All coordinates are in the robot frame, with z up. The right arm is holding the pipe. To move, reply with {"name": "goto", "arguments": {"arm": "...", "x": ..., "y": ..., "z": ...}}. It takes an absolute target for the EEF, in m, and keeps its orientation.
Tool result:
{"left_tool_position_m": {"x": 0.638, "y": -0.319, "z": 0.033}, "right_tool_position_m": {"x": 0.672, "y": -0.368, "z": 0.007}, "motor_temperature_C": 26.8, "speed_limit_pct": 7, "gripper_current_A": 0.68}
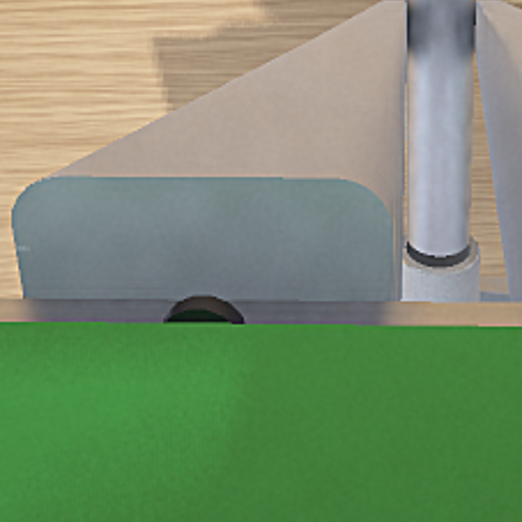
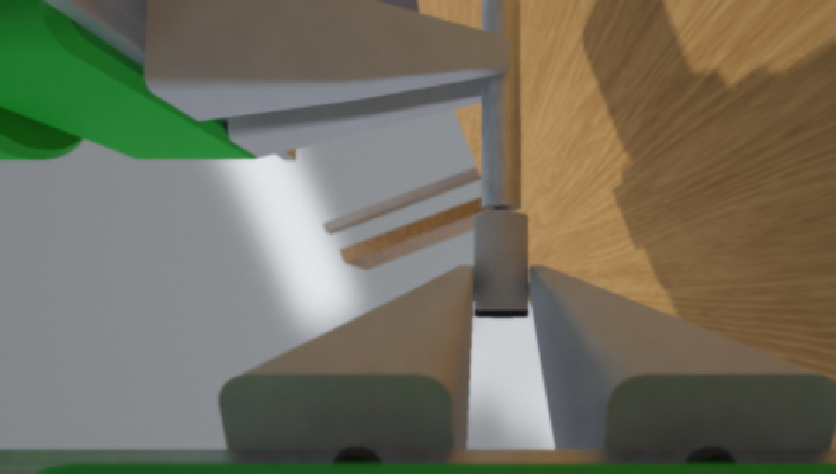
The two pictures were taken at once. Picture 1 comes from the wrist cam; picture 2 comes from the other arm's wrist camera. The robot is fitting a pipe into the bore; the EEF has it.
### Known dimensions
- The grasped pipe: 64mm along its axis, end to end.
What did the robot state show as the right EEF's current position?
{"x": 0.672, "y": -0.368, "z": 0.007}
